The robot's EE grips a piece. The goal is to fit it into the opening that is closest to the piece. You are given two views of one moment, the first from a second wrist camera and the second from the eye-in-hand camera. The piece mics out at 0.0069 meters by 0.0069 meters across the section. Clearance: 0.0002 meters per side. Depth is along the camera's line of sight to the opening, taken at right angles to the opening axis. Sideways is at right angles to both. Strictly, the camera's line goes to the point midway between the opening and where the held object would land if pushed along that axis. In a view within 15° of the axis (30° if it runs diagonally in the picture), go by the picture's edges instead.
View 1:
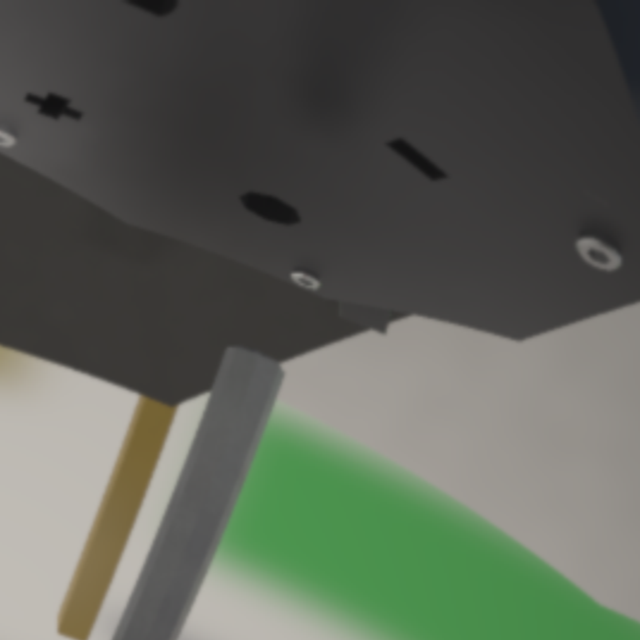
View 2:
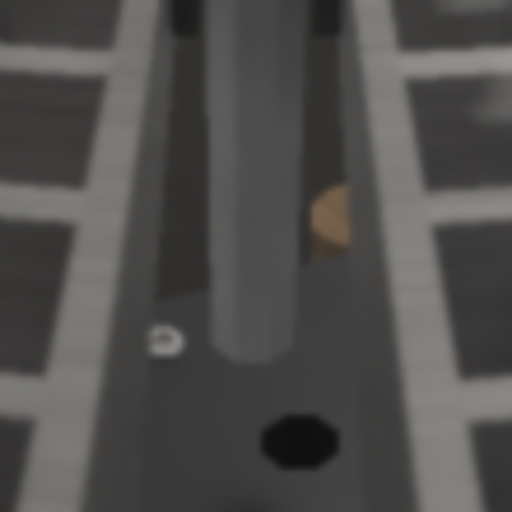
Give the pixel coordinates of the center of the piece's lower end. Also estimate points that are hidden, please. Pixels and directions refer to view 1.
(257, 357)

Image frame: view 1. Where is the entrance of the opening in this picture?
(270, 208)

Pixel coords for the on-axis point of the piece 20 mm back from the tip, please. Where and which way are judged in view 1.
(200, 508)

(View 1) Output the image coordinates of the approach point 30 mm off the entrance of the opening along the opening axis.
(197, 426)

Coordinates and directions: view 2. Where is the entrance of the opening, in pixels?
(299, 442)

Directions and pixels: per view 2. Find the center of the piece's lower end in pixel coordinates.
(252, 336)

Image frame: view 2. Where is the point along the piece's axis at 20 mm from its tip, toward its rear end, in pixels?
(254, 197)

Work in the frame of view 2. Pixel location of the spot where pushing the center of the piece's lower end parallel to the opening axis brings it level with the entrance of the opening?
(253, 440)

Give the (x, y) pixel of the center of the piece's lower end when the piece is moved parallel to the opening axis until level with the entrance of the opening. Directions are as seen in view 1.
(298, 226)

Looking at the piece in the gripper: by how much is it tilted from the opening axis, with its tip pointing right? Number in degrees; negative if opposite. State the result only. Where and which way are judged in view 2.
-1

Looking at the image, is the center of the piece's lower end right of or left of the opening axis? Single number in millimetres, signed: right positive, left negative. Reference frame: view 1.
4

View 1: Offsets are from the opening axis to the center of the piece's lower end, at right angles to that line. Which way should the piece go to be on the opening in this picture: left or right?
left
